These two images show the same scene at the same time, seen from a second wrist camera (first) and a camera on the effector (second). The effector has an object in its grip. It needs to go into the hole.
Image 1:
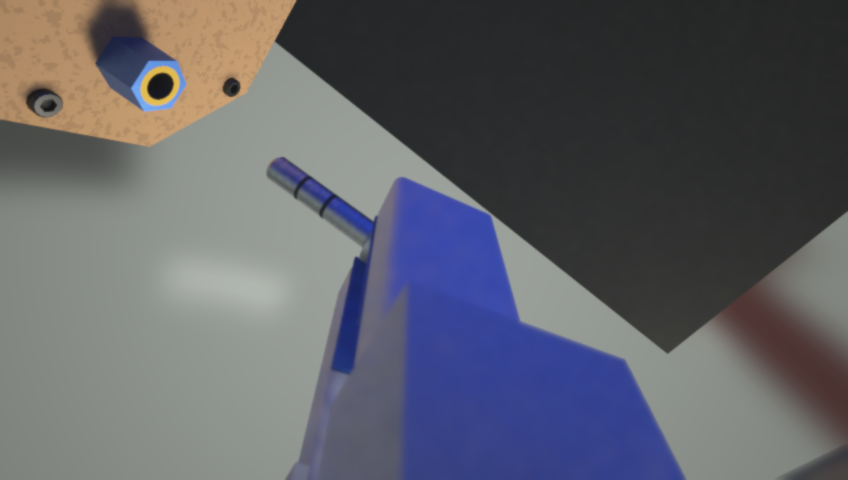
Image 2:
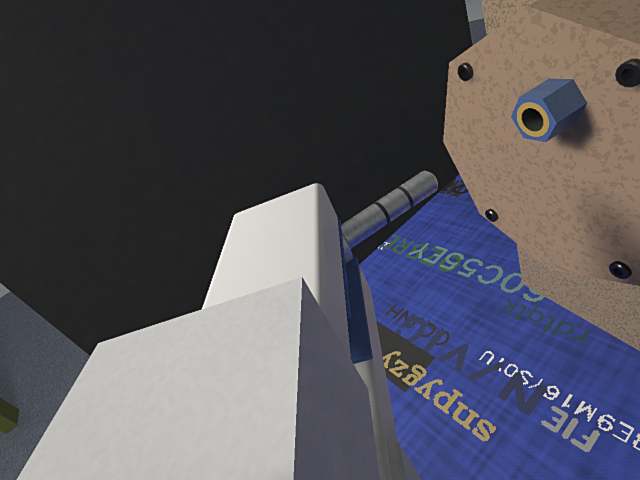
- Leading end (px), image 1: [273, 166]
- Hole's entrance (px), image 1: [160, 86]
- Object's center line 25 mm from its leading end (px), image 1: [357, 226]
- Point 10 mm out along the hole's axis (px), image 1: [192, 108]
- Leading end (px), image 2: [431, 179]
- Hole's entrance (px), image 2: [532, 119]
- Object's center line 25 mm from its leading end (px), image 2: [355, 230]
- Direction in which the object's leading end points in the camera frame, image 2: [0.82, -0.54, 0.17]
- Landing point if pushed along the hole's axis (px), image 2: [529, 116]
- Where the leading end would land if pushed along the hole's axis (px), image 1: [162, 89]

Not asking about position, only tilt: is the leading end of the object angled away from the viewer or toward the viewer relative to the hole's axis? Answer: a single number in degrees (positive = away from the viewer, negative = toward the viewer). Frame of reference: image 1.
1.4

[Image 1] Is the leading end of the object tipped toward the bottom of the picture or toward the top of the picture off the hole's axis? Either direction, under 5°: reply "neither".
neither

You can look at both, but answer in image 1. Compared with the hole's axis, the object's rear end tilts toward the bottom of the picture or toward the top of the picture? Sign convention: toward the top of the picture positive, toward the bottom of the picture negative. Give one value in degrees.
-1.4

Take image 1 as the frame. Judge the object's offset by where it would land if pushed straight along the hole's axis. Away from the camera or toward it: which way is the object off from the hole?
away
